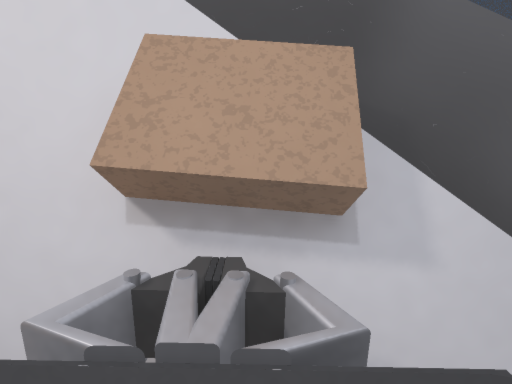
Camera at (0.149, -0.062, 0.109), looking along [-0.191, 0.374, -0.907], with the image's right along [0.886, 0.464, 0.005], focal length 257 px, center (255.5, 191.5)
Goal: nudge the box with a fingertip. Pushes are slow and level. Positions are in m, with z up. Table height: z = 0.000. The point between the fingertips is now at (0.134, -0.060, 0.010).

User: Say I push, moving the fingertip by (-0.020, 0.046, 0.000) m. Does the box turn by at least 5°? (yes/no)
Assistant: no

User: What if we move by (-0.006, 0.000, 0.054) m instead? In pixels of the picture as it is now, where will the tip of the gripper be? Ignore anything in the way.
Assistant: (153, 240)
